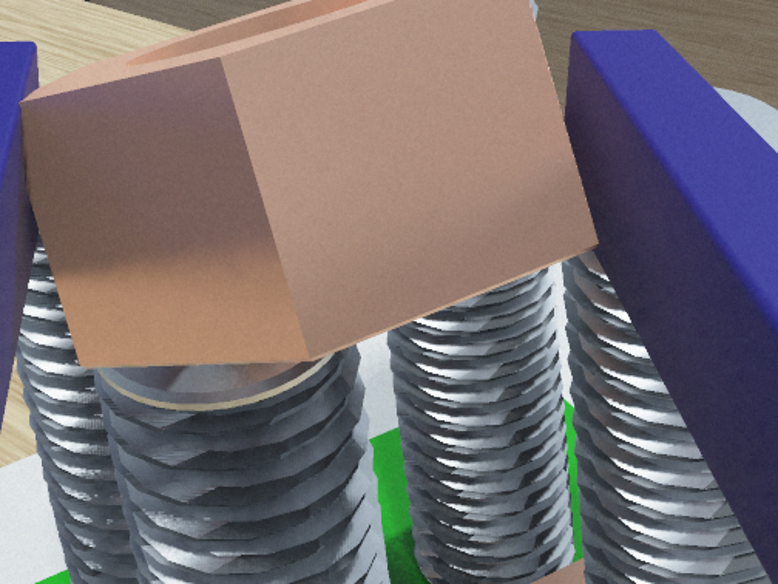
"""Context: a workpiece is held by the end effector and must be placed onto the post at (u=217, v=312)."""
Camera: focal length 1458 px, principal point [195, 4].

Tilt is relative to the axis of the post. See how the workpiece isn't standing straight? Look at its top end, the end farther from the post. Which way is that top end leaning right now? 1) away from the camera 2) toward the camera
1

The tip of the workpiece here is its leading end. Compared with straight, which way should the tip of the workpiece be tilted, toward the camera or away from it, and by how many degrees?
Away from the camera, 21°

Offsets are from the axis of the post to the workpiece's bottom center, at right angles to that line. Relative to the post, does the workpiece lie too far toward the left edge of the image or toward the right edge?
It lies too far toward the right edge.

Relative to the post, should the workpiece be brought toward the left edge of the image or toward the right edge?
It should be brought toward the left edge.

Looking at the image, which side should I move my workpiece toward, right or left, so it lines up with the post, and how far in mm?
Left, 11.1 mm

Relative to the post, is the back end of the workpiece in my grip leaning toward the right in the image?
No

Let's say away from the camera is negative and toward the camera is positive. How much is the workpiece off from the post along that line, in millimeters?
+10.6 mm

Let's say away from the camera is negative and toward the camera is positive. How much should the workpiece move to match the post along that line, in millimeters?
-10.6 mm
